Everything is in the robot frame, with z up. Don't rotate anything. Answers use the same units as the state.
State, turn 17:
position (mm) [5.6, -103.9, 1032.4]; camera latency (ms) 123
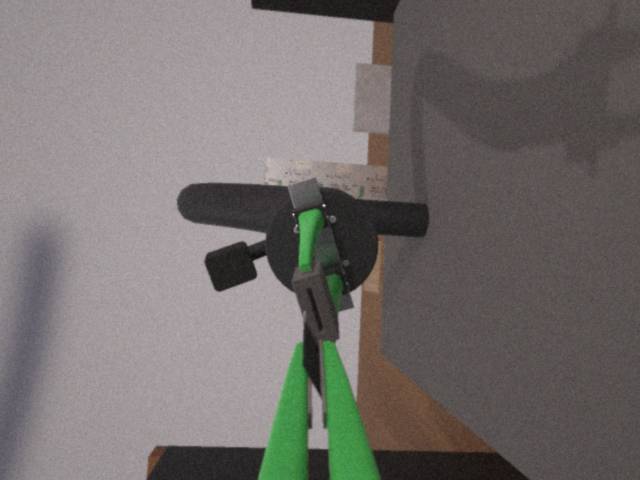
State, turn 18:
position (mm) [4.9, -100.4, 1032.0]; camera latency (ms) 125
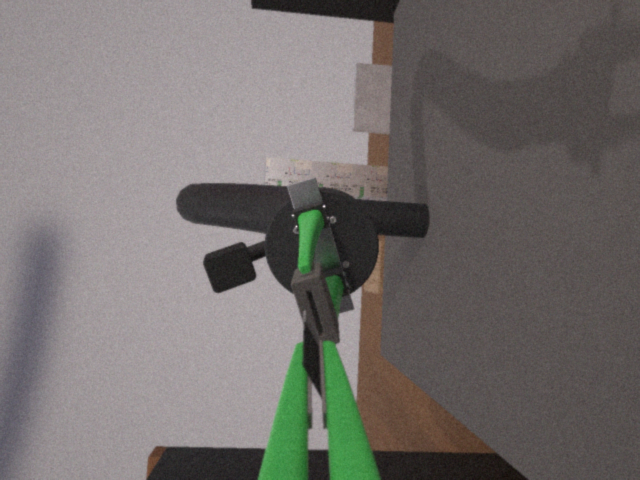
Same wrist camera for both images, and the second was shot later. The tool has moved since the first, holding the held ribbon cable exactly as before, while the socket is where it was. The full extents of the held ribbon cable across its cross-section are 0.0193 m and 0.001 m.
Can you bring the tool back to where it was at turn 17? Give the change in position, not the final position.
[0.7, -3.5, 0.4]
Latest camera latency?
125 ms
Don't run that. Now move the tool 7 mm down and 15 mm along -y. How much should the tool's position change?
[0.0, -15.0, -7.0]
